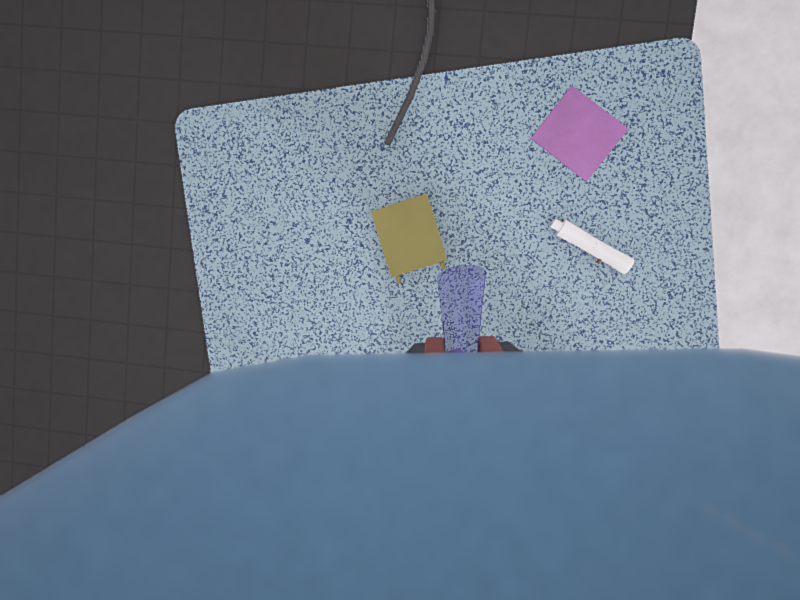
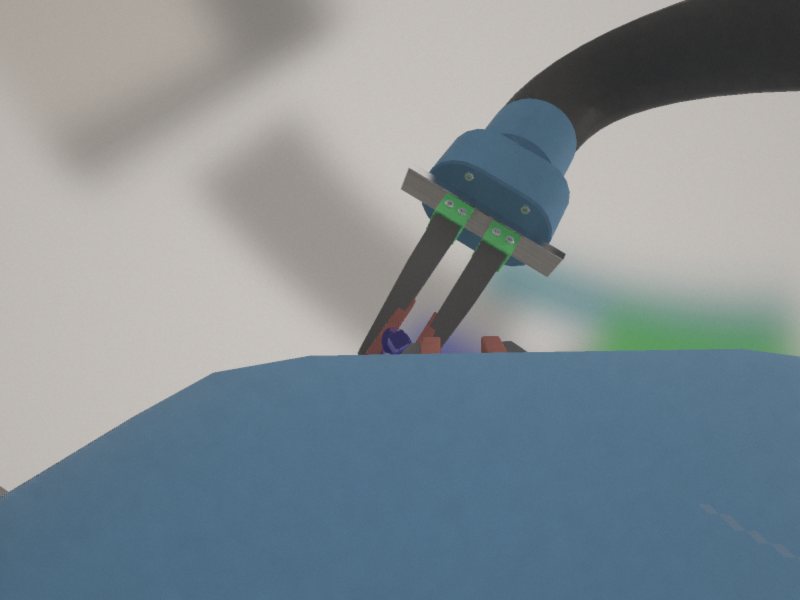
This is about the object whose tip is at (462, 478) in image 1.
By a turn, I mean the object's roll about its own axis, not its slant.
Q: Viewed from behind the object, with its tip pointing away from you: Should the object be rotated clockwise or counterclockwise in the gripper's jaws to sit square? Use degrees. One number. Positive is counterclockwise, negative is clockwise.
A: -28

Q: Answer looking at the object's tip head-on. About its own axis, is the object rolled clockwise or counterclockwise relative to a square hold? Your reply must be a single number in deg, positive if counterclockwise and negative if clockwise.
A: -28
